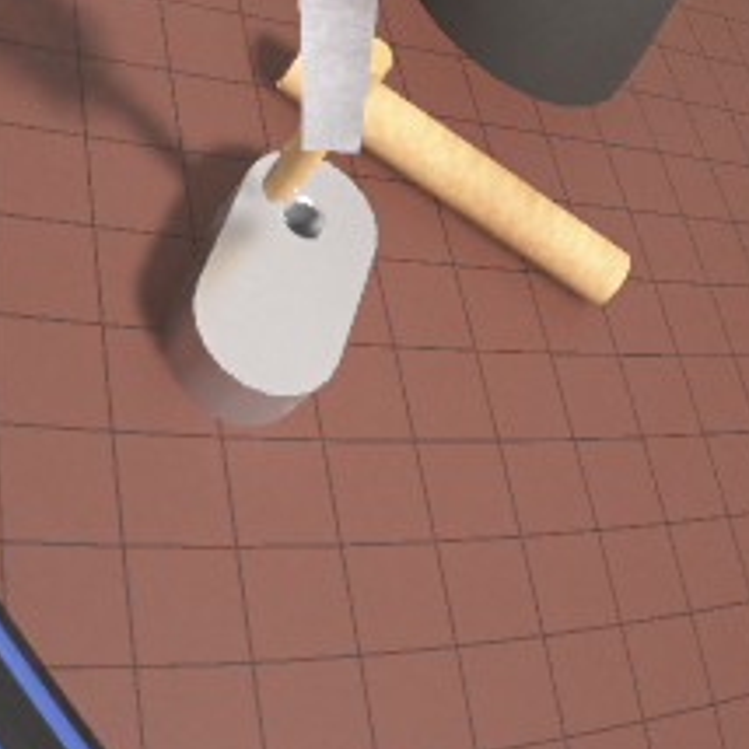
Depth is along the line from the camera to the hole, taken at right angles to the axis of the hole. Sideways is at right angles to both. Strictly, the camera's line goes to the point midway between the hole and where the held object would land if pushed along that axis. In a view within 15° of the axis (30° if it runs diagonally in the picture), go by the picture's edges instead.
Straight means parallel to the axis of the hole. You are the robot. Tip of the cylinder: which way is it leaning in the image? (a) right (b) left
a
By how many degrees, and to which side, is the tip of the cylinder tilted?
2° to the right
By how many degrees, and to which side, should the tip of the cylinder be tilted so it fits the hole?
2° to the left
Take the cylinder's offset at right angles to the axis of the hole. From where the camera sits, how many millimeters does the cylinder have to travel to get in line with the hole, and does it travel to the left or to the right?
5 mm, to the right
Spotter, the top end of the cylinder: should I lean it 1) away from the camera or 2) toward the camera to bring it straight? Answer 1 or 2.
1
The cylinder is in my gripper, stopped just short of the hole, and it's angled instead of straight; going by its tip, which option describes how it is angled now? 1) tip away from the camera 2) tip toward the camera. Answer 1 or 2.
1
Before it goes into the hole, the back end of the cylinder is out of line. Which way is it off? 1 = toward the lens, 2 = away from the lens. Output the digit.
1
